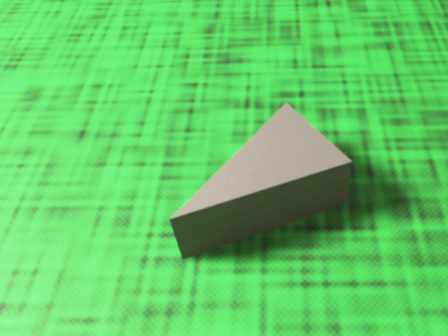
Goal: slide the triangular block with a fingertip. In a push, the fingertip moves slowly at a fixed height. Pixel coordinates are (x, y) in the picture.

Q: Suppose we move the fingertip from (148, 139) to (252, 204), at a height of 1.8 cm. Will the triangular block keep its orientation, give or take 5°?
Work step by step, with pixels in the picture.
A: In the picture, it goes mostly right.
The center of mass is at (273, 179). Projected to the push's height, it's at (273, 168).
The push's line passes below the center of mass.
Pushing right, below the center of mass, turns it counterclockwise.
Answer: No
